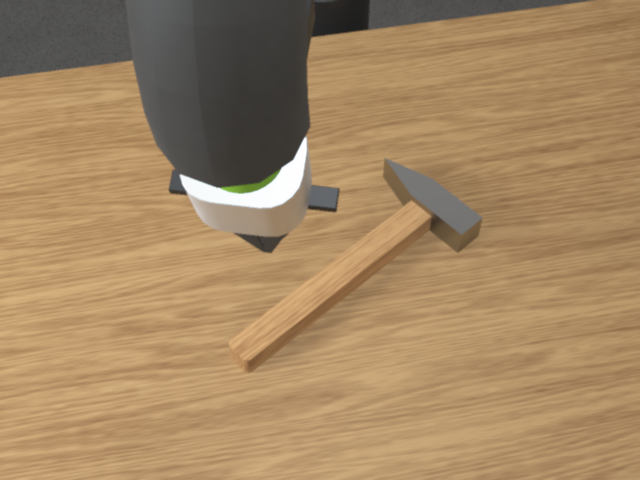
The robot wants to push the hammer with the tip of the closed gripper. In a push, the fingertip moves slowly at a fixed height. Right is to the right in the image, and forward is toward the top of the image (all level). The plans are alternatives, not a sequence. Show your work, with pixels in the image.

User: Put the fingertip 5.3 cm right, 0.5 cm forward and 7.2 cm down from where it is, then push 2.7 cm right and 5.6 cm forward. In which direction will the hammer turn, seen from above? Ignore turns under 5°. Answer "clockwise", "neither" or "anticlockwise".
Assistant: Center of mass: (423, 215)
Path: (352, 298) to (388, 232)
Looking along the push, its line passes 1.6 cm left of the center of mass.
Pushing on the left turns it clockwise.
Answer: clockwise

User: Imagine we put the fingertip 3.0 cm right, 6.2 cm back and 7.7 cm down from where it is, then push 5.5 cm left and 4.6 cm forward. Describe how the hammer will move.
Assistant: Center of mass: (423, 215)
Path: (318, 388) to (238, 327)
Looking along the push, its line passes 15.5 cm left of the center of mass.
Pushing on the left turns it clockwise.
Answer: It slides, and turns clockwise by about 10° (seen from above).

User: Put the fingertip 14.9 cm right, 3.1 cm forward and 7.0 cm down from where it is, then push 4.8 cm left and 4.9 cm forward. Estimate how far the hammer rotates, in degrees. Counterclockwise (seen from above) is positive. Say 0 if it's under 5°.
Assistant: Center of mass: (423, 215)
Path: (488, 263) to (415, 208)
Looking along the push, its line passes 0.2 cm left of the center of mass.
That leaves almost no lever to turn it.
Answer: 0

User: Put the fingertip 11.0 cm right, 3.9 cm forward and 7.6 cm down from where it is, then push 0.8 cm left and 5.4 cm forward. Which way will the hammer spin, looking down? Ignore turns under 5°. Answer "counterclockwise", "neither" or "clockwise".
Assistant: Center of mass: (423, 215)
Path: (431, 259) to (415, 200)
Looking along the push, its line passes 0.2 cm left of the center of mass.
The fingertip meets that side 35° from head-on, so it slides along it, and the force ends up left of the center of mass.
That turns it clockwise.
Answer: clockwise

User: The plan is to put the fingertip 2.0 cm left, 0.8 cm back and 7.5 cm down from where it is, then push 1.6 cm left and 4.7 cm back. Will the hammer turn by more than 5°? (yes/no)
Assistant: Center of mass: (423, 215)
Path: (244, 315) to (215, 378)
Looking along the push, its line passes 9.4 cm right of the center of mass.
The fingertip meets that side 61° from head-on, so it slides along it, and the force ends up near the center of mass.
Answer: no
